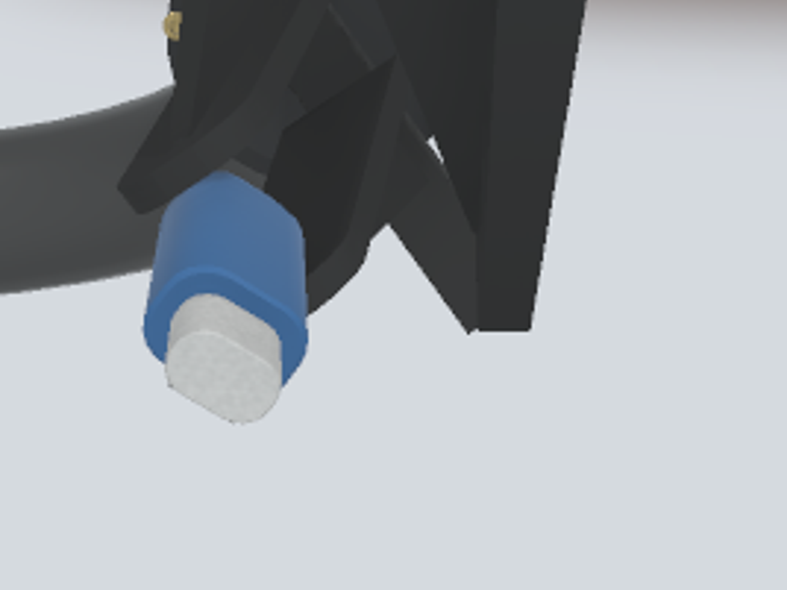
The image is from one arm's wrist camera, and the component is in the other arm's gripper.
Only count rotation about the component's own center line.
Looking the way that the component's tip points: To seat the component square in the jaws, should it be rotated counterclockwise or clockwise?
Counterclockwise

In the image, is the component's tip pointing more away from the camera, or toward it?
Toward
